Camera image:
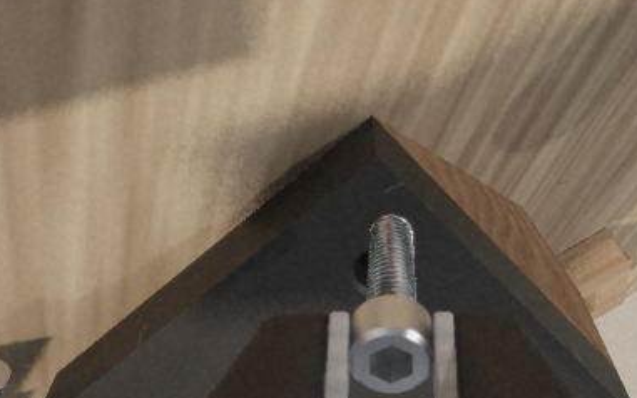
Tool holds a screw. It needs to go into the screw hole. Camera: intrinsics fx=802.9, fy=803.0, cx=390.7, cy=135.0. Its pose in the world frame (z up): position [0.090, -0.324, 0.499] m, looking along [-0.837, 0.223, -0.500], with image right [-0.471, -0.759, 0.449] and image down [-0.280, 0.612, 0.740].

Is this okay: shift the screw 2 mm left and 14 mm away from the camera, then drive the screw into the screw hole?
No. Swing the screw's tail end 4° right, pivoting on its leading end. Then make that move, and slide it straight in.
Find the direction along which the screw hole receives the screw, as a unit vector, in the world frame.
[-0.61, 0.00, -0.79]
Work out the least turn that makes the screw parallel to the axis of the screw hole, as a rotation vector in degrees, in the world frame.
[3, -1, -3]
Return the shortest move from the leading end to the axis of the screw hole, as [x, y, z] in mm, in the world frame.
[-8.2, 10.1, 6.3]
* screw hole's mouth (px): (377, 272)
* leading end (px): (391, 232)
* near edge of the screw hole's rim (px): (375, 252)
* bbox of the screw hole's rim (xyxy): [354, 252, 401, 292]
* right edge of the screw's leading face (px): (412, 231)
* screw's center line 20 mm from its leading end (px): (391, 355)
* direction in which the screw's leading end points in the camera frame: [0.00, -0.45, 0.89]
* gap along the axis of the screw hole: 13 mm
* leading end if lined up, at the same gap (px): (383, 336)
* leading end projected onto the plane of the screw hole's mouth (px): (384, 177)
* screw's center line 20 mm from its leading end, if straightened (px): (406, 349)
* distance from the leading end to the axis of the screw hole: 14 mm
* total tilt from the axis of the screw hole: 4°
